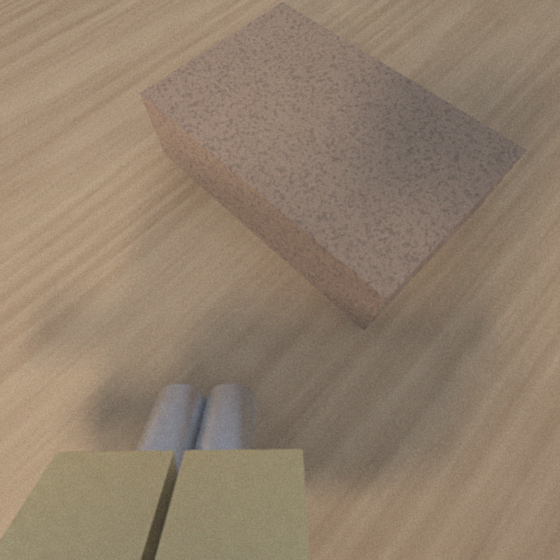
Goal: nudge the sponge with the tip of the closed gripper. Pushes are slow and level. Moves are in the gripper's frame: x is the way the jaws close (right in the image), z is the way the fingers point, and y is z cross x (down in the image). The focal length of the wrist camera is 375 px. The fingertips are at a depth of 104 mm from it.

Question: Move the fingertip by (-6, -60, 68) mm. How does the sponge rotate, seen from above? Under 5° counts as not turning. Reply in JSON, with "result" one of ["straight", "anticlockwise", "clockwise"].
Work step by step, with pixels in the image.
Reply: The push goes from (207, 400) to (207, 147).
In the image, it goes mostly up.
The center of mass is at (319, 152). Projected to the push's height, it's at (318, 163).
The push's line passes left of the center of mass.
Pushing up, left of the center of mass, turns it clockwise.
Answer: {"result": "clockwise"}
